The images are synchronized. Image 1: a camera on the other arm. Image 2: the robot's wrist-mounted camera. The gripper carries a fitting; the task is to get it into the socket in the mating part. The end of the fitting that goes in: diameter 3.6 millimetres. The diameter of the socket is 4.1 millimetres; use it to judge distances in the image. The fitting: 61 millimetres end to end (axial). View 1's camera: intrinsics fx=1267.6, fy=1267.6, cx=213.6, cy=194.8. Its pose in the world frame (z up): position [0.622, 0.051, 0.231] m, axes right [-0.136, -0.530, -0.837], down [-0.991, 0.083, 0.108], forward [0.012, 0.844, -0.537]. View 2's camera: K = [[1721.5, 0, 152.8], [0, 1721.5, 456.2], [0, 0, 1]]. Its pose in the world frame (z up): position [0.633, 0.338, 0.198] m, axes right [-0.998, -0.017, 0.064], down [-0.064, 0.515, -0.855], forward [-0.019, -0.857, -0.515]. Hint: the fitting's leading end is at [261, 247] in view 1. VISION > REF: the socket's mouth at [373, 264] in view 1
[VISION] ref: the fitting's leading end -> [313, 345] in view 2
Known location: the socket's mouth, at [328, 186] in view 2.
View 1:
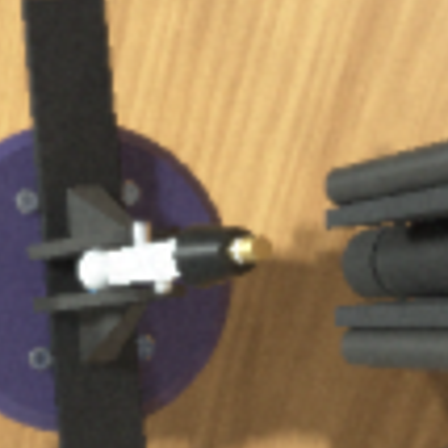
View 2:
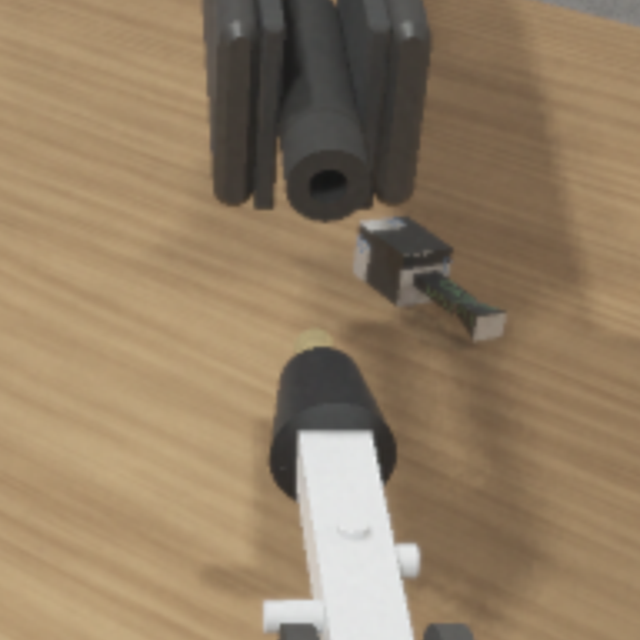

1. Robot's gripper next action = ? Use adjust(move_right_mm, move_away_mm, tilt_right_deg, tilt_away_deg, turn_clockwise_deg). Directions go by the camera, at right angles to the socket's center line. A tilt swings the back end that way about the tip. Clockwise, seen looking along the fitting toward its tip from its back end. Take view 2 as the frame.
adjust(3.5, 2.4, -2, 7, 0)
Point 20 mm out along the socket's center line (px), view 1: [302, 270]
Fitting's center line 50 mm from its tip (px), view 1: [115, 267]
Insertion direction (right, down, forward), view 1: [0.37, -0.10, -0.92]
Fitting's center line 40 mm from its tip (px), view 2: [363, 632]
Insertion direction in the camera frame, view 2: [-0.01, -0.66, 0.75]
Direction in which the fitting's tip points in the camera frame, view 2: [-0.01, -0.55, 0.83]
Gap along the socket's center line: 29 mm
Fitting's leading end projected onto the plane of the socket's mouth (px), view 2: [291, 171]
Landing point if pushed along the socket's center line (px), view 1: [357, 233]
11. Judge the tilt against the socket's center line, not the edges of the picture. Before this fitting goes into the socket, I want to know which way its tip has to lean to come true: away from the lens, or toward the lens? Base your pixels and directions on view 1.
Toward the lens
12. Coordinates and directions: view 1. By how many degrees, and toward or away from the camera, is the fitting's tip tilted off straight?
7.6 degrees, away from the camera.
